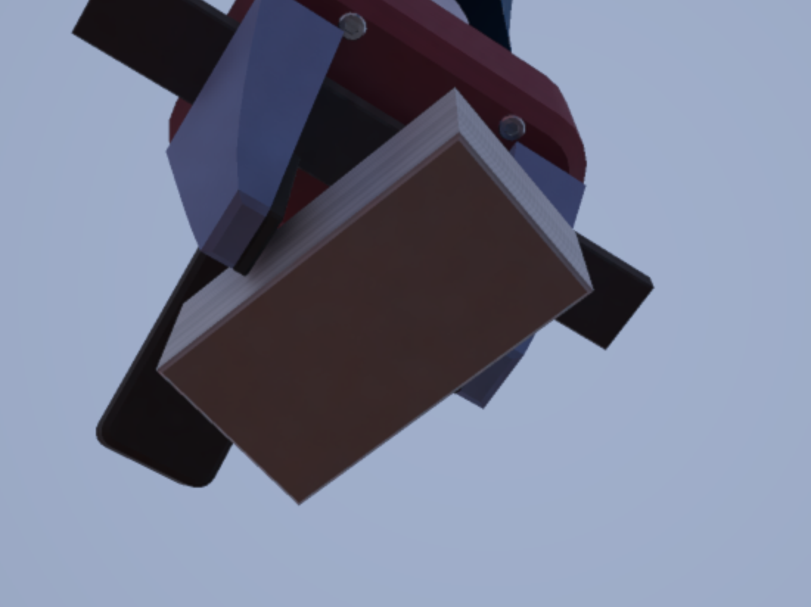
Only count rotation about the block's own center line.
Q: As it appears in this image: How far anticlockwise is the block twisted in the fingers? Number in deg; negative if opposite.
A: -18
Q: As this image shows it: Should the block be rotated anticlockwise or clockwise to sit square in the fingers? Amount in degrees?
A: 18° anticlockwise
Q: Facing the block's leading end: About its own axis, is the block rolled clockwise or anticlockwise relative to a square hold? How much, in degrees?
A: 18° clockwise
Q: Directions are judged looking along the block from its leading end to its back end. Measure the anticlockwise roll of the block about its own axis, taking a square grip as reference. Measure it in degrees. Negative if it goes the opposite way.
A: -18
